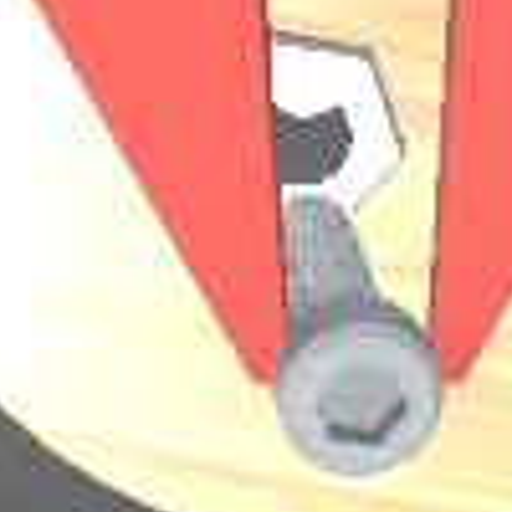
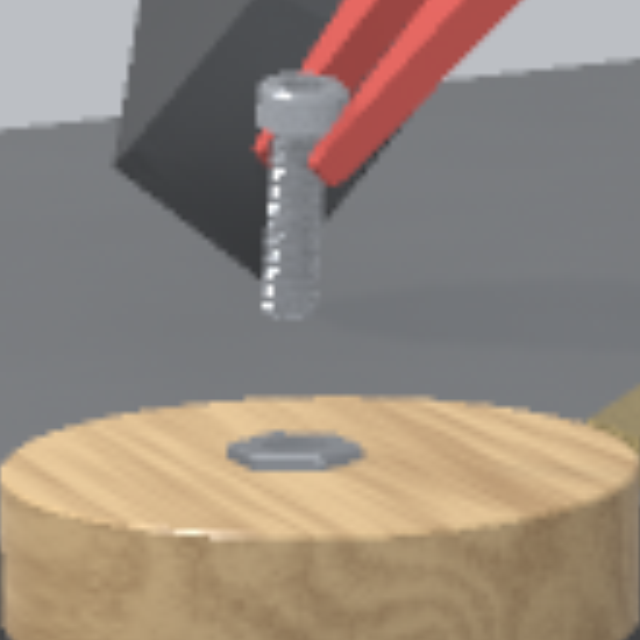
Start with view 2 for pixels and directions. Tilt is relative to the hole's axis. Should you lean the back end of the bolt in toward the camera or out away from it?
away
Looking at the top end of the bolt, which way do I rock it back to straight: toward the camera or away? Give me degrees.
Away from the camera, 7°
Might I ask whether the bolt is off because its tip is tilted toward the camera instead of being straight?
No
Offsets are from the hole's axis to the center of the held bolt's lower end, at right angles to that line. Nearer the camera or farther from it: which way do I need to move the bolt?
Farther from it.
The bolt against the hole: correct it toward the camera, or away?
away
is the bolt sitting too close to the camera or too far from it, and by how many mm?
too close to the camera, 1.2 mm
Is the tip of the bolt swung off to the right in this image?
No.
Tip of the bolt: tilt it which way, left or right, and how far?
5° to the right
